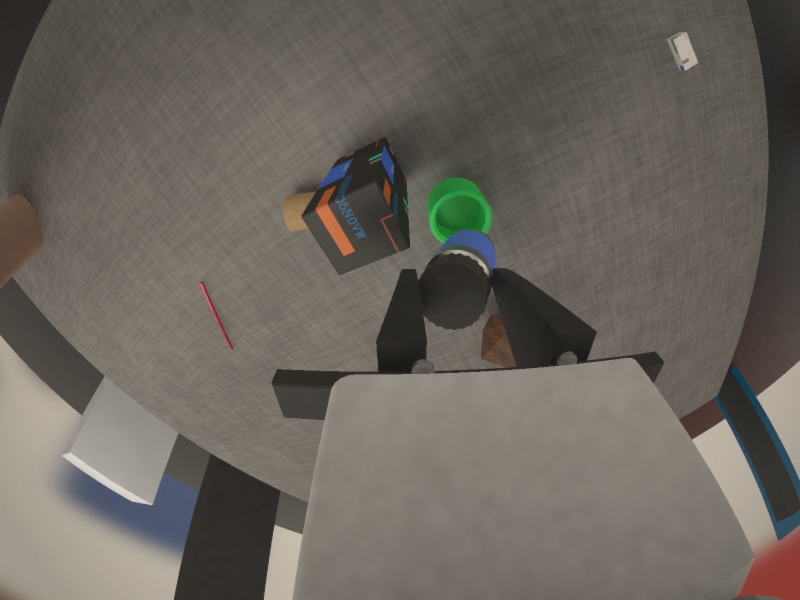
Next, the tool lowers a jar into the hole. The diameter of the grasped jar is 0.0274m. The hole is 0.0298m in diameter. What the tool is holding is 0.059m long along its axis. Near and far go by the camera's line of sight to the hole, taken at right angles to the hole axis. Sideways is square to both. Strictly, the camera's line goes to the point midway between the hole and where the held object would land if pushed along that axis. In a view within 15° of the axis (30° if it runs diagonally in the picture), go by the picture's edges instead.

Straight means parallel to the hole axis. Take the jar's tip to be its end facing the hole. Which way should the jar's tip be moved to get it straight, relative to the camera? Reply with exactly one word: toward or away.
toward

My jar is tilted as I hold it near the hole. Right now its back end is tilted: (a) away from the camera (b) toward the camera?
b

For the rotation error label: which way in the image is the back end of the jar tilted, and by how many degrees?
Left, 11°

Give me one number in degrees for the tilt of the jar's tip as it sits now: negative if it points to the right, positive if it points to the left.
-11°

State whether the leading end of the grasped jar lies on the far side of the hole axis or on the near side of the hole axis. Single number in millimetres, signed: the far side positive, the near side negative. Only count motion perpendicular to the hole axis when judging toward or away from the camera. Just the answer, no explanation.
5.8

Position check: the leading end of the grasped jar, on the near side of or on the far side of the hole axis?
far side
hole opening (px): (461, 220)
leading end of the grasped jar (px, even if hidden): (470, 253)
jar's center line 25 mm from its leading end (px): (463, 267)
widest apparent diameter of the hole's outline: 51 px
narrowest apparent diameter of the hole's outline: 45 px
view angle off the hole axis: 27°
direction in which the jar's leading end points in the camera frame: [0.30, -0.35, 0.89]
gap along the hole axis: 27.4 mm
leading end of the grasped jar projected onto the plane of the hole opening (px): (461, 229)
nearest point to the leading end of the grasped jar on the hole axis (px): (469, 243)
